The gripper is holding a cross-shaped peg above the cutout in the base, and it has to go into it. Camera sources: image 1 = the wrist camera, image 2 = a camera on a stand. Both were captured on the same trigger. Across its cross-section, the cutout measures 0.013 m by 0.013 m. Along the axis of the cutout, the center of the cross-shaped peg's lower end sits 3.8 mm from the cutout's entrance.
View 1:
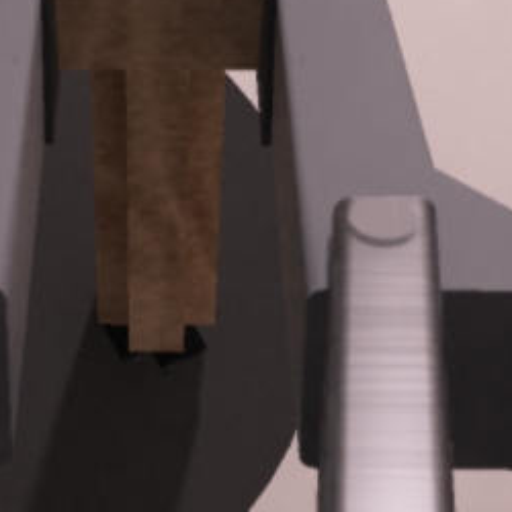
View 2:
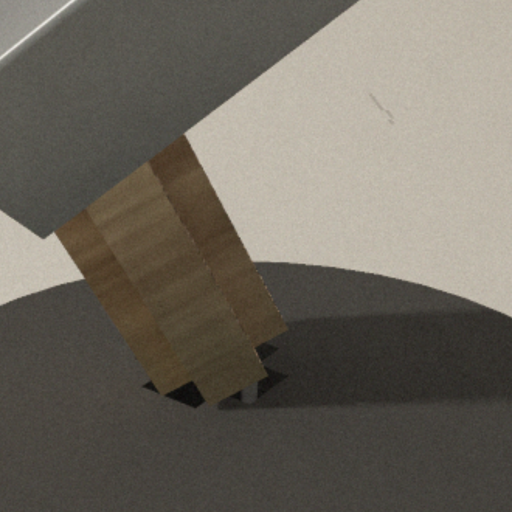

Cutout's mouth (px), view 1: (157, 310)
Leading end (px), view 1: (156, 301)
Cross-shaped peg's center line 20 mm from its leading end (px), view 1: (157, 189)
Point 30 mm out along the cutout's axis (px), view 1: (249, 268)
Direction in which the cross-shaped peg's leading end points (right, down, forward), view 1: [0.00, 0.73, 0.68]
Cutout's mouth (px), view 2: (211, 367)
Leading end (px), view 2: (213, 339)
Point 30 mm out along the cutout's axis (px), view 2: (213, 62)
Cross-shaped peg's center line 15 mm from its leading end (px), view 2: (158, 246)
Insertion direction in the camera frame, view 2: [-0.03, 0.82, 0.58]
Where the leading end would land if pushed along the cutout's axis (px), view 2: (213, 374)
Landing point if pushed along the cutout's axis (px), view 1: (146, 306)

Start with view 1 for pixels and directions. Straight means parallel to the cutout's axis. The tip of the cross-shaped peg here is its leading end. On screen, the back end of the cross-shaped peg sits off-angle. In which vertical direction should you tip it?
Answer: Down

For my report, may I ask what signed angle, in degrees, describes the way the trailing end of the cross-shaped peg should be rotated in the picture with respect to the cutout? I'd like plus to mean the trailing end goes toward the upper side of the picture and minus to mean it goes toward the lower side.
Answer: -31.2°

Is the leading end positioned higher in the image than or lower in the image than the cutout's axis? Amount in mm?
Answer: 1 mm higher

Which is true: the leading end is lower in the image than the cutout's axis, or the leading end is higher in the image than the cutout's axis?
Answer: Higher

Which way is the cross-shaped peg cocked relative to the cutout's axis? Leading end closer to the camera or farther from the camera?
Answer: Farther

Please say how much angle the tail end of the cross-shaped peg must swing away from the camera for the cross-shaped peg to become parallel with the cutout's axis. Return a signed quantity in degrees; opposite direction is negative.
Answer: +3.2

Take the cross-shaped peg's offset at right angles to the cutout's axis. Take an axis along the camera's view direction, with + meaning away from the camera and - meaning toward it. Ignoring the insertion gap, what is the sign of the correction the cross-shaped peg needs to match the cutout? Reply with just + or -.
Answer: +

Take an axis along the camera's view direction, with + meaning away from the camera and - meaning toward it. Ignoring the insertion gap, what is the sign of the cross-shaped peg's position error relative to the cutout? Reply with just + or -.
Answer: -
